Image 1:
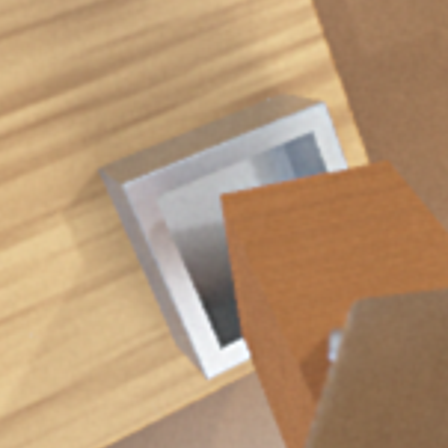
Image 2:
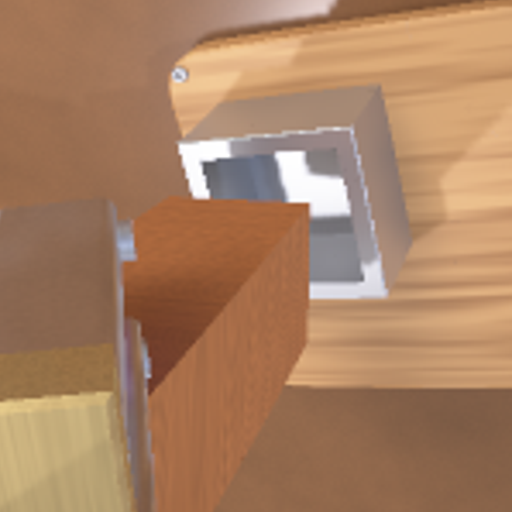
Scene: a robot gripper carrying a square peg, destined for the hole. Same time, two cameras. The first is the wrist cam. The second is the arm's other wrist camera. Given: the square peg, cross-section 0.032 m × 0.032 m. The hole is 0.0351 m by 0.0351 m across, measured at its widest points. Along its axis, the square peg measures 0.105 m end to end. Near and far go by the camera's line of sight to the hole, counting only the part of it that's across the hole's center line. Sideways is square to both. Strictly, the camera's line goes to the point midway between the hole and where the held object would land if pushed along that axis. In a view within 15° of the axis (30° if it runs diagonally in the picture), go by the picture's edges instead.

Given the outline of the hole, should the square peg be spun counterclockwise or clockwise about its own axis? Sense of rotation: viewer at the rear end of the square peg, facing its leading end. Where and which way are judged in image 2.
Counterclockwise
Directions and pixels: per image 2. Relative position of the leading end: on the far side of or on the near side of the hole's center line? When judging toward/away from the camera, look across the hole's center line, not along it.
Far side
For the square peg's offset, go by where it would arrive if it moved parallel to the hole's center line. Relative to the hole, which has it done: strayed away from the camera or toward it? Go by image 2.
away
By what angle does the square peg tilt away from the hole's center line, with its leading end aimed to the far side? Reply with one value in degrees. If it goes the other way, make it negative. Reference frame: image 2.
+16
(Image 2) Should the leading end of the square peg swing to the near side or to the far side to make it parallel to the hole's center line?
Near side
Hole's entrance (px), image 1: (266, 240)
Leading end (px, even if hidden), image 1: (313, 248)
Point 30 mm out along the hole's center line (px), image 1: (318, 269)
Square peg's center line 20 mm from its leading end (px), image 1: (342, 299)
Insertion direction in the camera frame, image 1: [-0.48, -0.16, 0.86]
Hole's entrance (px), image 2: (282, 221)
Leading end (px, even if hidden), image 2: (239, 268)
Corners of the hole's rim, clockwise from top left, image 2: (199, 160), (335, 148), (365, 282), (234, 285)
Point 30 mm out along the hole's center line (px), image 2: (235, 286)
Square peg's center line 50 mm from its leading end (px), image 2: (167, 348)
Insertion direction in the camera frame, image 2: [0.48, -0.40, 0.78]
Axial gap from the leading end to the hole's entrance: 20.6 mm
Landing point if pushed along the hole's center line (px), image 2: (271, 225)
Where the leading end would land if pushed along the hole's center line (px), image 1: (278, 230)
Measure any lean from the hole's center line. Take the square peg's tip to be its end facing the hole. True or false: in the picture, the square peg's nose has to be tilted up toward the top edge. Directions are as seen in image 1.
False
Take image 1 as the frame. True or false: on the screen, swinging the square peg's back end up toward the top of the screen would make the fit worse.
False
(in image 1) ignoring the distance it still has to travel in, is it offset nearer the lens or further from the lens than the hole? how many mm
further from the lens, 1.2 mm
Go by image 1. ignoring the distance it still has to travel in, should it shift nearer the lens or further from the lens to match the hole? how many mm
nearer the lens, 1.2 mm
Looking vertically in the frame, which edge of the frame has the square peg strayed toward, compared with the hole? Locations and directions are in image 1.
The top edge
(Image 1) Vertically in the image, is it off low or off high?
High
